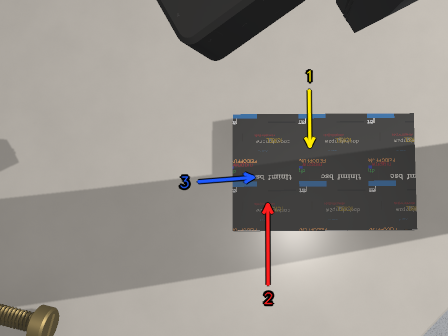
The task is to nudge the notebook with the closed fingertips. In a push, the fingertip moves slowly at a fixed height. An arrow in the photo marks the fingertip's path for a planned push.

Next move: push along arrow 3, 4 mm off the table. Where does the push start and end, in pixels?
From (198, 181) to (253, 177)

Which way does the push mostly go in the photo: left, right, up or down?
right

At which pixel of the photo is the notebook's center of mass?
(323, 172)

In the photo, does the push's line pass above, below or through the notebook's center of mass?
Through it

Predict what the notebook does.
It slides along with almost no turn.
